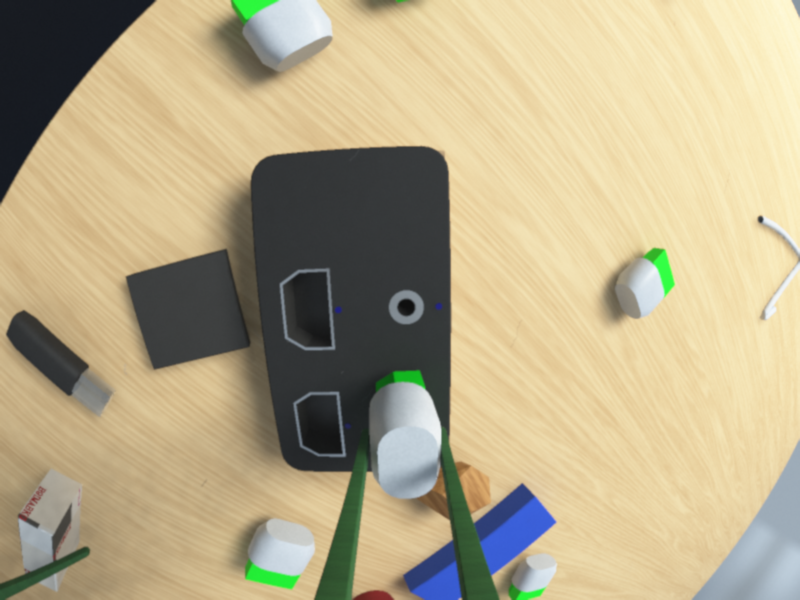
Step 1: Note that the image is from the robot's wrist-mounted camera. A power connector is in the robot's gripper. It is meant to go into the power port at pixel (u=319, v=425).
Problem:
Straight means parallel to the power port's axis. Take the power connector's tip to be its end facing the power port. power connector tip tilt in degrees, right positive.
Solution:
-3
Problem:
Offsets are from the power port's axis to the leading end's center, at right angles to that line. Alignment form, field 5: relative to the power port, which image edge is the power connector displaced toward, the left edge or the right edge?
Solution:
Right edge
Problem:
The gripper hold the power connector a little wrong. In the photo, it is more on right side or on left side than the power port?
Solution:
Right side
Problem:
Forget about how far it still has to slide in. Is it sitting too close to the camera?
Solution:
Yes
